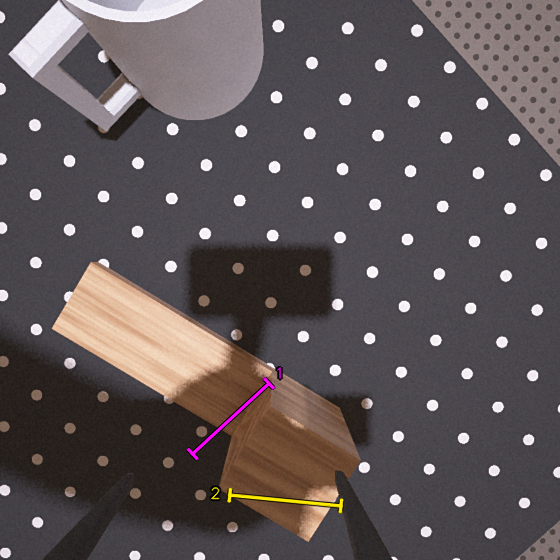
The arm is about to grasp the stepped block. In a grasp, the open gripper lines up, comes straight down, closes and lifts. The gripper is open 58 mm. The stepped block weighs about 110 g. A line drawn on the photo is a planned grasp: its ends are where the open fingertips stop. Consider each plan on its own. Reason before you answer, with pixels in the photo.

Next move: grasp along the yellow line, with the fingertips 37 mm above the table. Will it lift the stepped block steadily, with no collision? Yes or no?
Open fingertips: (229, 495) and (340, 505)
Way in: clear.
The fingers overlap it by 26 mm from their tips.
They meet a corner or a slope.
That's too steep for friction to hold.
Answer: No

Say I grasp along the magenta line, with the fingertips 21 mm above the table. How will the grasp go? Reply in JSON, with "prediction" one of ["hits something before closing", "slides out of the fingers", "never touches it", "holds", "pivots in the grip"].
Open fingertips: (192, 453) and (268, 383)
Way in: a finger hits the stepped block at (270, 413).
Answer: {"prediction": "hits something before closing"}
